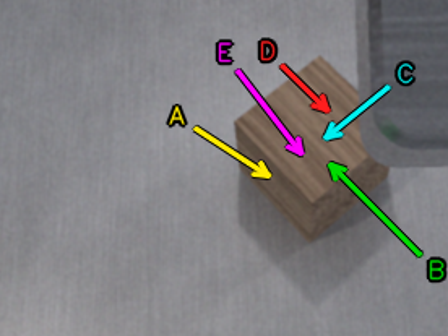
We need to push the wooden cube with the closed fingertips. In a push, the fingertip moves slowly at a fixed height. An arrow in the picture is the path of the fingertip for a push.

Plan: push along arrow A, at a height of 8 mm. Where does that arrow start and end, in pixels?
From (196, 128) to (268, 175)

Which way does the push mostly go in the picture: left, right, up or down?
right

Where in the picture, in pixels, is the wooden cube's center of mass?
(314, 150)

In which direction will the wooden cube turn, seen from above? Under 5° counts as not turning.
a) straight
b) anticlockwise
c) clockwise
b
